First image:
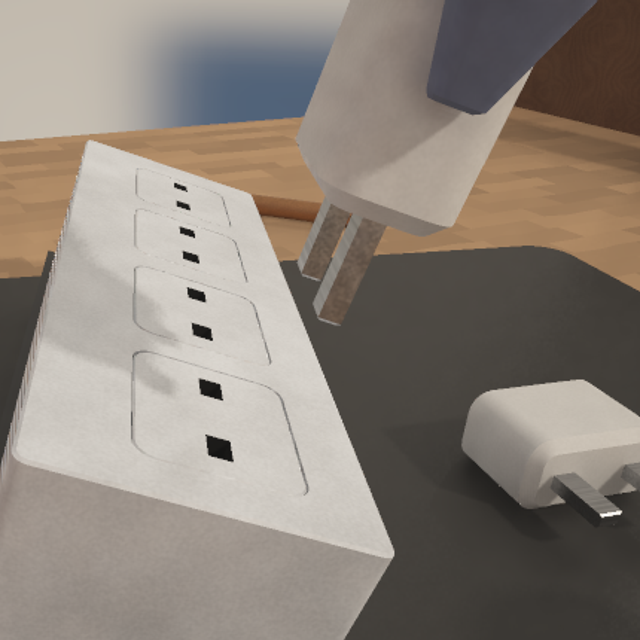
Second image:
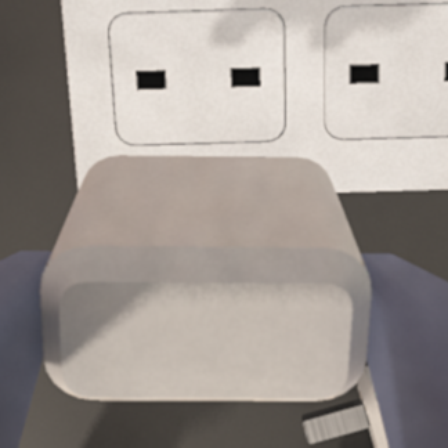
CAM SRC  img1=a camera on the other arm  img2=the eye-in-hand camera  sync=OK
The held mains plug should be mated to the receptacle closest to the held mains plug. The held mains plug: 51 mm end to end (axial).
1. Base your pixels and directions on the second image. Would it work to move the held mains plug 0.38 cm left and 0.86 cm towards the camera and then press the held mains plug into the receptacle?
No. Roll the held mains plug 3 degrees counterclockwise, as seen from its tail end. Then make that move, and slide it straight in.
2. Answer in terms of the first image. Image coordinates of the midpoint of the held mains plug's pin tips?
(315, 293)
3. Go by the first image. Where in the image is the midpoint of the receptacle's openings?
(214, 417)
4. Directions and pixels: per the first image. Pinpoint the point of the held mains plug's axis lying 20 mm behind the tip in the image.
(364, 185)
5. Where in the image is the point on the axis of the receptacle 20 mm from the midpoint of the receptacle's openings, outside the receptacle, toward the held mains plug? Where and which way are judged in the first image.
(254, 323)
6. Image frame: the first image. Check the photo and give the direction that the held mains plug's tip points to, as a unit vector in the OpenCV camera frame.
[-0.32, 0.83, 0.46]
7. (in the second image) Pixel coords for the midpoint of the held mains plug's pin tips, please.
(208, 164)
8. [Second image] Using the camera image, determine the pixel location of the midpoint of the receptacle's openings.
(198, 78)
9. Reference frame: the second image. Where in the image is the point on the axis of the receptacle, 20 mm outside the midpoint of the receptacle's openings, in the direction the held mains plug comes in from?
(194, 107)
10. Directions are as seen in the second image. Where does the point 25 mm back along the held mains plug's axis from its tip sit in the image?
(207, 230)
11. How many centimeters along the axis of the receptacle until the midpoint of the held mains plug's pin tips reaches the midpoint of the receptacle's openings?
2.77 cm
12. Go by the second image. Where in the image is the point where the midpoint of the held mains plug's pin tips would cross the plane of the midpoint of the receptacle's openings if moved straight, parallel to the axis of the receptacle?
(211, 115)
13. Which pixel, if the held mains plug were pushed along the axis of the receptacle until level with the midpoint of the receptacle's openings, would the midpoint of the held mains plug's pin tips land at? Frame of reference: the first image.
(257, 422)
